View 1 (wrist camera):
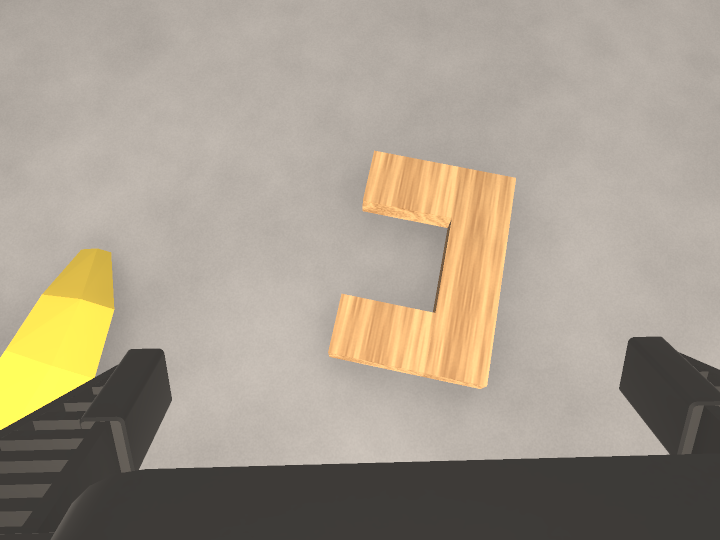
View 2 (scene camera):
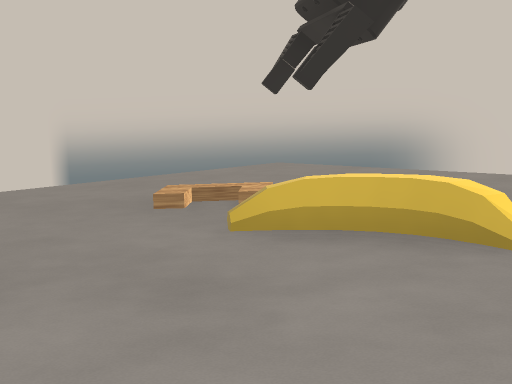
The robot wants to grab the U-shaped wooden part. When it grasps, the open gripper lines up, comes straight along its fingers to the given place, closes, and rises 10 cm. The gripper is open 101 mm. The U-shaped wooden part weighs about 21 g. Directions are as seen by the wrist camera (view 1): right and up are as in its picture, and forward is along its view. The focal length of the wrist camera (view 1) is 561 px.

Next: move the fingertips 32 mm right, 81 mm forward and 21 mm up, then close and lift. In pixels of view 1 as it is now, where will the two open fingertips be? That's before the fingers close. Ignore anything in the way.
(333, 275) and (607, 269)

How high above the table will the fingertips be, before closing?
11 mm

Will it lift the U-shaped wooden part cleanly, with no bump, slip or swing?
Yes
